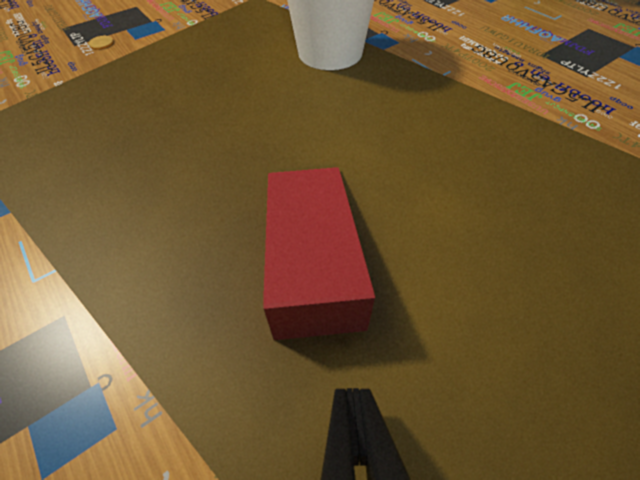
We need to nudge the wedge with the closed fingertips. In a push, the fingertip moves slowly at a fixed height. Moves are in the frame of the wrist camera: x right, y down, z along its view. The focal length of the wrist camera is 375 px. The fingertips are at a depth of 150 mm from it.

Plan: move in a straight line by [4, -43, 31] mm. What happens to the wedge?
It slides, and turns counterclockwise by about 10° (seen from above).

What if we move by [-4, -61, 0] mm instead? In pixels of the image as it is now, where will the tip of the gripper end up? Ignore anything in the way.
[341, 238]

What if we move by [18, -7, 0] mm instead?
[396, 375]

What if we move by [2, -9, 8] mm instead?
[356, 363]

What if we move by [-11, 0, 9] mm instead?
[324, 384]
